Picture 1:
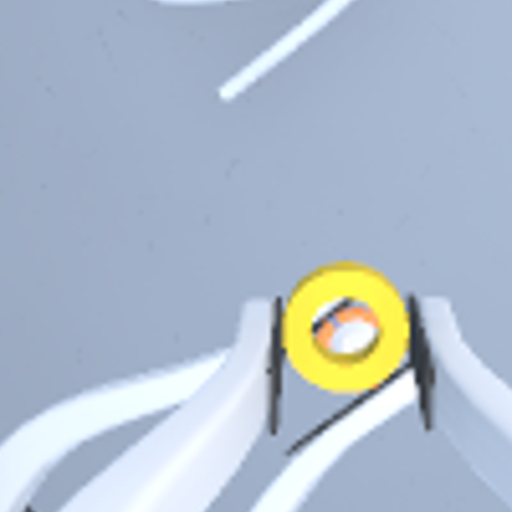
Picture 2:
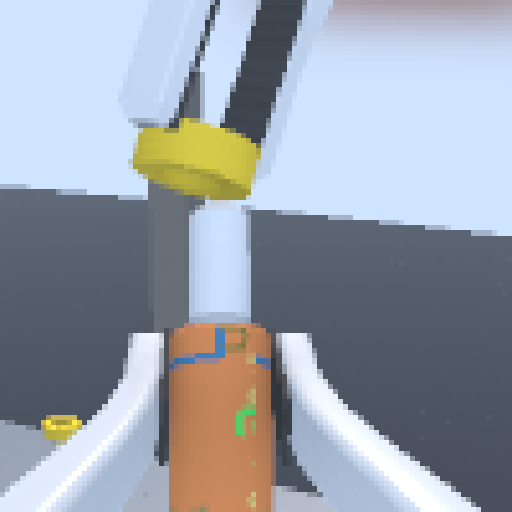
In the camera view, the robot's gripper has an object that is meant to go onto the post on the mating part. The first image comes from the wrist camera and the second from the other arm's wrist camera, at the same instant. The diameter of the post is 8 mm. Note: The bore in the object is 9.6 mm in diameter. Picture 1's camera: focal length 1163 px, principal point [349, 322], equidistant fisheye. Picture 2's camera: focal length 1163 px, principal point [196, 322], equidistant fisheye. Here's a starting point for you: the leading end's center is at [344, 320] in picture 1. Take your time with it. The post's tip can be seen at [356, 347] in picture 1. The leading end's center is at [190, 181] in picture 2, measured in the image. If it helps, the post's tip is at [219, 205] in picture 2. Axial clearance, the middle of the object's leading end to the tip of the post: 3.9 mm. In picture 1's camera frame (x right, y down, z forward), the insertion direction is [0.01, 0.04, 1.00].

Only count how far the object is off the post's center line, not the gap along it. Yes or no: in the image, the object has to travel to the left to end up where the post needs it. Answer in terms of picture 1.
No

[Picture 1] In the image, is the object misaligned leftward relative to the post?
Yes

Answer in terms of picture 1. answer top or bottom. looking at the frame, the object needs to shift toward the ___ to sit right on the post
bottom

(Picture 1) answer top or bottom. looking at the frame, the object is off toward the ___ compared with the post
top

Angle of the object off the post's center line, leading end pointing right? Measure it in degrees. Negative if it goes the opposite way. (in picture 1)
-2.0

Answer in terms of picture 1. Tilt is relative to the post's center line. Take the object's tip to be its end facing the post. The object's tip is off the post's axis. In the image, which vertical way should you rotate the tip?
Down

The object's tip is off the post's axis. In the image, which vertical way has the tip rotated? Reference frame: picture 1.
Up
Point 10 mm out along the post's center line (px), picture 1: [356, 346]
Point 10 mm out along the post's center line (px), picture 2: [218, 138]
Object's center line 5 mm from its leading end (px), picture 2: [198, 147]
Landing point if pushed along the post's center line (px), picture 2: [190, 207]
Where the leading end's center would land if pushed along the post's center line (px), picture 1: [345, 321]

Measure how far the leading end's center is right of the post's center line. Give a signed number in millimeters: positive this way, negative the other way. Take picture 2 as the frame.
-4
